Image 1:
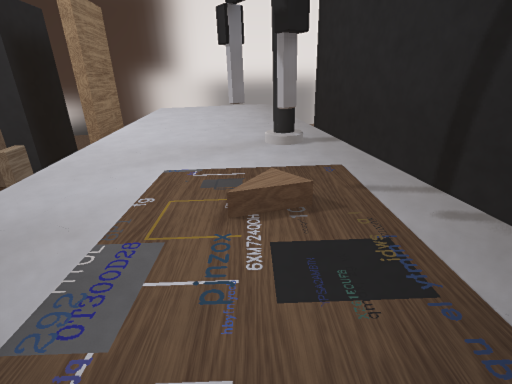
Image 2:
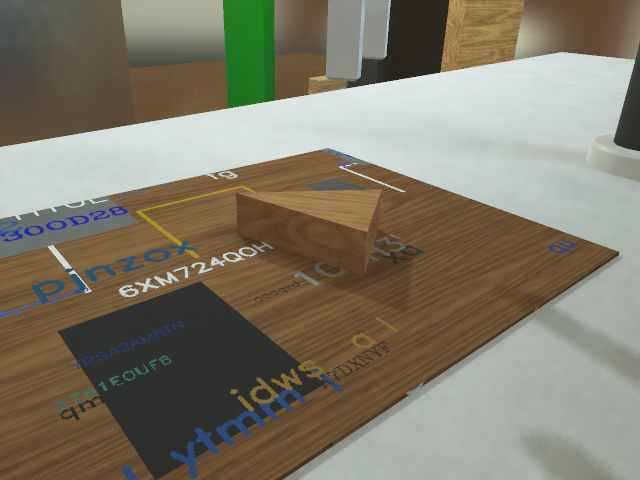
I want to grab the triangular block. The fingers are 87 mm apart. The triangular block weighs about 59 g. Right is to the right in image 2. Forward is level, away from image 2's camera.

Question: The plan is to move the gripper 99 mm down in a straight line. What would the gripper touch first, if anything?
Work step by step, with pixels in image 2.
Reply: Path of the gripper's tip: [359, 67] to [351, 213]
Height above the table: 109 mm to 10 mm
After 80 mm, a finger hits the triangular block at [347, 217].
Answer: The triangular block
